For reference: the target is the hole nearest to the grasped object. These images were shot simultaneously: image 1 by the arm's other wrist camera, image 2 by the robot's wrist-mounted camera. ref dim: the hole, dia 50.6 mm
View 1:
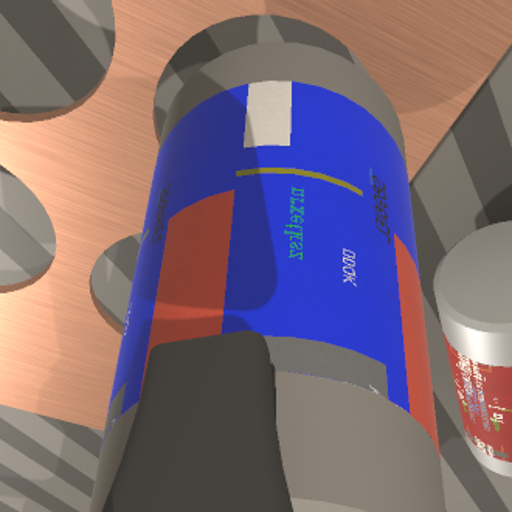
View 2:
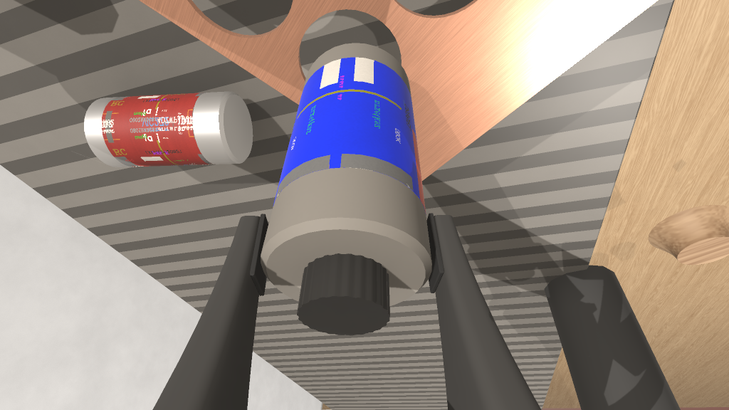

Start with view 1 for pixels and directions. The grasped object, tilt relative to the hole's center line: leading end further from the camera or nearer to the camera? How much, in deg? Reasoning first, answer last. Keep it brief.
Leading end at [283, 157]
50 mm back along its center line: [276, 338]
If it were straight, that would be at [274, 346]
The difference has a component of 7.4 px nearer to the camera
At about 3.89 px/mm, that's 7.4 / 3.89 = 1.9 mm
Its tail end leans asin(1.9 / 50) = 2° that way, so its leading end points further from the camera
So: 2° further
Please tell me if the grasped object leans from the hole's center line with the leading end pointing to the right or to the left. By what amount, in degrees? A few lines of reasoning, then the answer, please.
Leading end at [283, 157]
50 mm back along its center line: [276, 338]
If it were straight, that would be at [274, 346]
The difference has a component of 0.8 px to the right
At about 5.96 px/mm, that's 0.8 / 5.96 = 0.1 mm
Its tail end leans asin(0.1 / 50) = 0° that way
So: 0°
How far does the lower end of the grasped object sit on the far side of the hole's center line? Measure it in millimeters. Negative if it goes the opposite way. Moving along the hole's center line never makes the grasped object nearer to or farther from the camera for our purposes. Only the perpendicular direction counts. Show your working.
View 1: leading end at [283, 157], hole at [267, 129]
View 2: leading end at [357, 93], hole at [349, 65]
Let g be the gap along the axis, d the offset away from view 1's camera, and s the offset to the right in view 1
s ≈ 3.6 mm
In view 1 it looks 4.9 mm out along the axis: 0.57 g + 0.82 d - 0.01 s = 4.9
In view 2 it looks 5.8 mm across the axis (right is positive): -1.0 d - 0.08 s = 5.8
Solving: g = 17.4 mm, d = -6.1 mm
So: -6.1
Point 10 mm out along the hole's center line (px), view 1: [265, 158]
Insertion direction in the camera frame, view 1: [0.02, -0.84, 0.54]
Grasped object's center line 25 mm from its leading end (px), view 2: [355, 125]
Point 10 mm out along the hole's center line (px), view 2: [348, 75]
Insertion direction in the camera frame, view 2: [0.06, -0.74, 0.67]
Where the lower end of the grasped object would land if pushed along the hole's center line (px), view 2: [359, 75]
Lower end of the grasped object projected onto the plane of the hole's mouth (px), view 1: [285, 105]
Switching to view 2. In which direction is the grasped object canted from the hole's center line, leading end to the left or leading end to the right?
Left
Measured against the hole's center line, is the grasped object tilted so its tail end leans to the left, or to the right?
Right
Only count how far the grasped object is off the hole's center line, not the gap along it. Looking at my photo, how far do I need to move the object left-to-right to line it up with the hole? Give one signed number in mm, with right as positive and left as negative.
-5.7 mm
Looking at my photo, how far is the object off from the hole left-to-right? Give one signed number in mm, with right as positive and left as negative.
+5.7 mm
